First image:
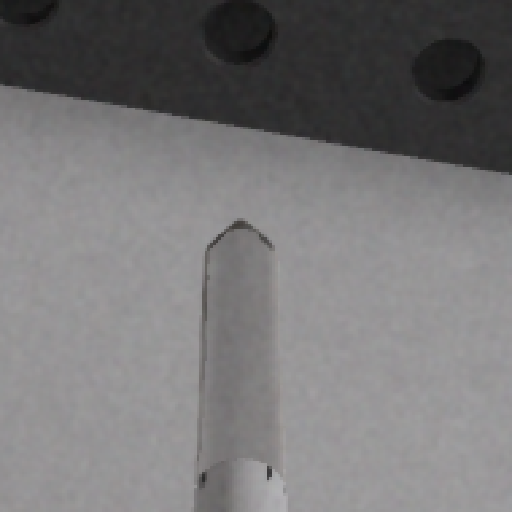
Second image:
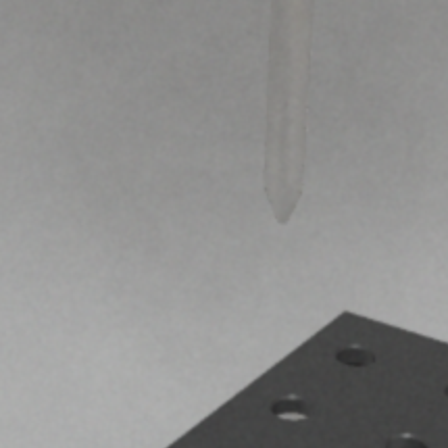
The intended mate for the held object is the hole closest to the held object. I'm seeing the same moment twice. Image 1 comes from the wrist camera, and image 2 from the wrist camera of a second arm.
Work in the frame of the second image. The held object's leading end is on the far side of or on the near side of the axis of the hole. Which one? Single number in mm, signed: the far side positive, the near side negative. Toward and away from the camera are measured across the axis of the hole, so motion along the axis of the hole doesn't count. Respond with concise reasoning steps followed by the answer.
The second image: tip at (281, 222), hole at (292, 407)
The first image: tip at (241, 227), hole at (237, 34)
Let g be the gap along the axis, d the offset away from the second image's camera, and s the offset to the right in the second image
s ≈ -3.5 mm
In the second image it looks 39.1 mm out along the axis: 0.86 g + 0.51 d = 39.1
In the first image it looks -0.1 mm across the axis (right is positive): -0.95 d - 0.31 s = -0.1
Solving: g = 44.7 mm, d = 1.2 mm
So: +1.2
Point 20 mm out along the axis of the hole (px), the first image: (238, 101)
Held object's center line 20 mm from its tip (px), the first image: (240, 322)
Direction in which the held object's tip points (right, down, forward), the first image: [-0.01, -0.56, 0.83]
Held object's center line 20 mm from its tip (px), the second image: (286, 130)
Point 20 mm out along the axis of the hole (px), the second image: (295, 329)
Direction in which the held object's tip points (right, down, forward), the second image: [-0.10, 0.80, 0.59]
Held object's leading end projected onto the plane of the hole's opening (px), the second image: (277, 404)
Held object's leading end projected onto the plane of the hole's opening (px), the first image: (237, 58)
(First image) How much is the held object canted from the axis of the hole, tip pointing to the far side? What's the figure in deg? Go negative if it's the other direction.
+1
